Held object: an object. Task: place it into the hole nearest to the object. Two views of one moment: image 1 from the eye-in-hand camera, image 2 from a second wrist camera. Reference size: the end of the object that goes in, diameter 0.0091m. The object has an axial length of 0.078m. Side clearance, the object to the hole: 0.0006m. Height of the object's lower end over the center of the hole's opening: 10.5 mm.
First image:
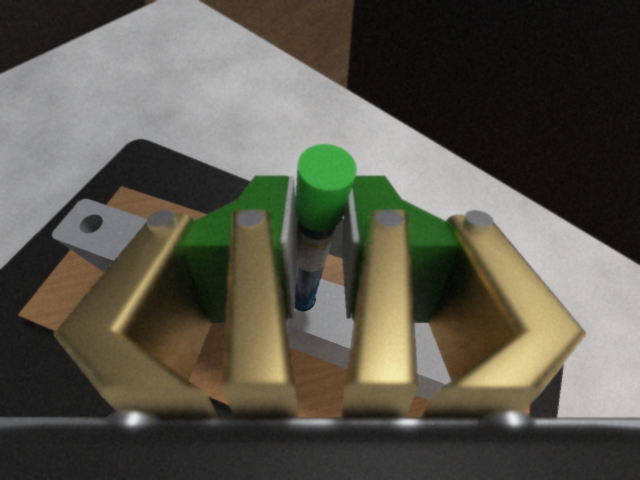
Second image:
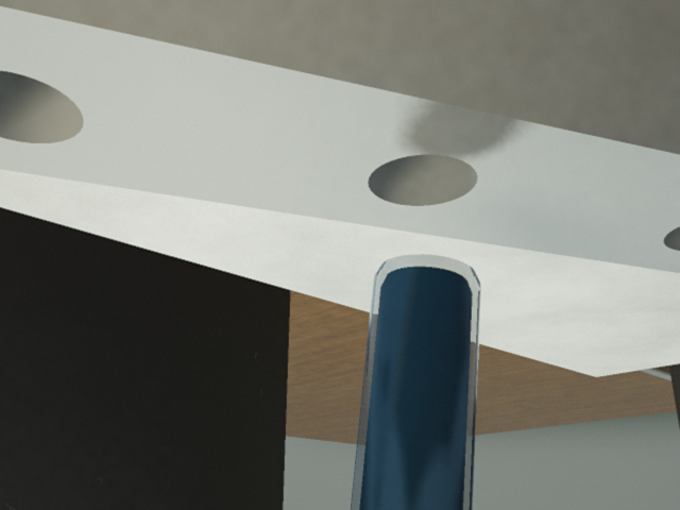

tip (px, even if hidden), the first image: [302, 298]
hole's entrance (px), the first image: [303, 299]
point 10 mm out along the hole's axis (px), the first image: [302, 291]
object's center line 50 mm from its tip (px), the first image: [314, 237]
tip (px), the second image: [427, 272]
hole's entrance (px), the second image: [422, 182]
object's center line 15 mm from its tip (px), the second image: [414, 451]
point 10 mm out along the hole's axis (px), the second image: [426, 280]
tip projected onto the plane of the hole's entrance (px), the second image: [422, 165]
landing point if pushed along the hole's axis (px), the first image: [303, 306]
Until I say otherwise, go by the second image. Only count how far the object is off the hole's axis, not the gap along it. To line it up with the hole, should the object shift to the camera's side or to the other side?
the other side
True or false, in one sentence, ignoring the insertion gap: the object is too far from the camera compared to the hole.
False, it is not too far from the camera.
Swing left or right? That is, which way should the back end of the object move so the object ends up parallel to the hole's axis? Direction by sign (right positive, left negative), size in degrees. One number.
5.9
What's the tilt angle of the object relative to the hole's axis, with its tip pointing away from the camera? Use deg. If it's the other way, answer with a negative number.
0.8
